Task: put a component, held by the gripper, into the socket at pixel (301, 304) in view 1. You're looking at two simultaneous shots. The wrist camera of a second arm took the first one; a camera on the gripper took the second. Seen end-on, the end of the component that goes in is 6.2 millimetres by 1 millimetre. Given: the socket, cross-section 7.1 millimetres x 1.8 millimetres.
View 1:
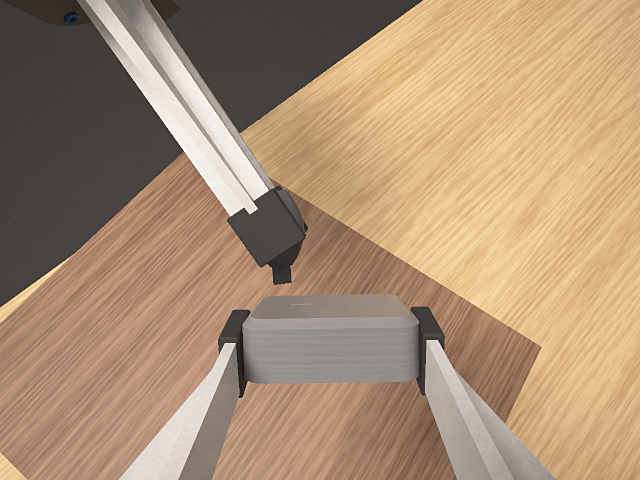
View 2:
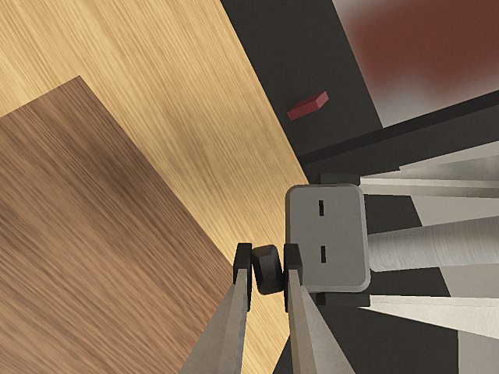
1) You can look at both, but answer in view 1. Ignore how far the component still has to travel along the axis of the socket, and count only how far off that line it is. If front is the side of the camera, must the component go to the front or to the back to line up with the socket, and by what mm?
To the front, 23.3 mm.
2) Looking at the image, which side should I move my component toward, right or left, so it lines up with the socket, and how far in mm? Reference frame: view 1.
Right, 5.6 mm
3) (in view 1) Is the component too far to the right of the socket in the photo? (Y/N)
N
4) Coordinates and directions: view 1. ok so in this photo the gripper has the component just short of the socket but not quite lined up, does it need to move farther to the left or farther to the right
farther to the right
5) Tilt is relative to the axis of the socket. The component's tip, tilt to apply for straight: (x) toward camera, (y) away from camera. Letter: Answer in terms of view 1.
x
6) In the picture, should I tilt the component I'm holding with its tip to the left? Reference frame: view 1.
Yes
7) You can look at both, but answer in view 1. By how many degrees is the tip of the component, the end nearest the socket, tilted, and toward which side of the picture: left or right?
3° to the right
